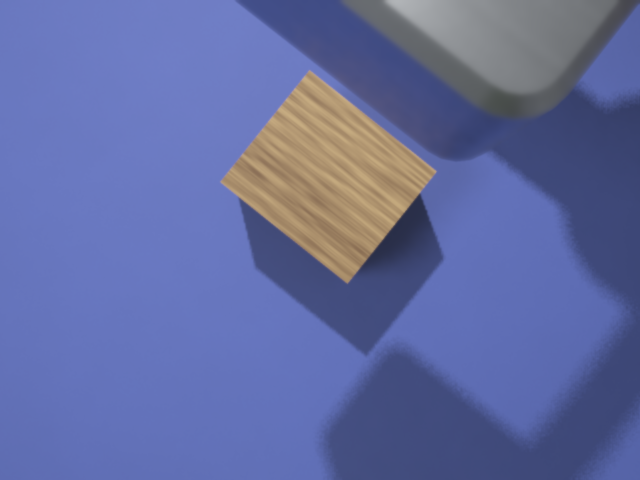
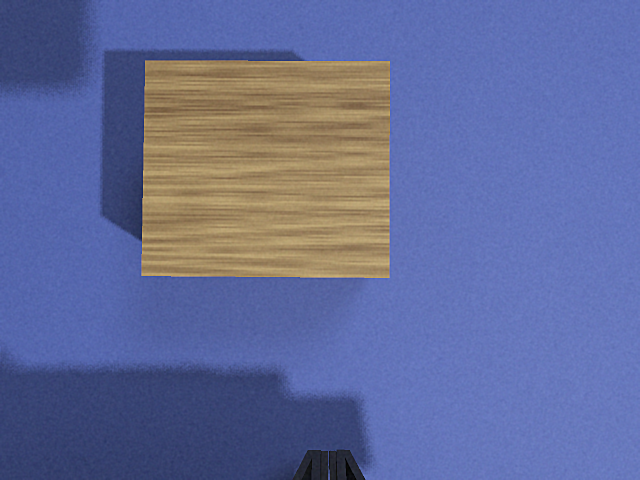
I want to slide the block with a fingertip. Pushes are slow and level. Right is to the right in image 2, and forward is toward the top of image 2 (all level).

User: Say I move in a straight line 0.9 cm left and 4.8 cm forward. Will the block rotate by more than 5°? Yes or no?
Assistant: No

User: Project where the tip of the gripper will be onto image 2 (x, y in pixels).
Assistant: [285, 228]

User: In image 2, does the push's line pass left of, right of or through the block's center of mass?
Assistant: Through it

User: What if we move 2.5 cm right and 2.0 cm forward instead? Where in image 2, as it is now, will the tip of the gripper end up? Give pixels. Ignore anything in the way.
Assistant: [449, 361]
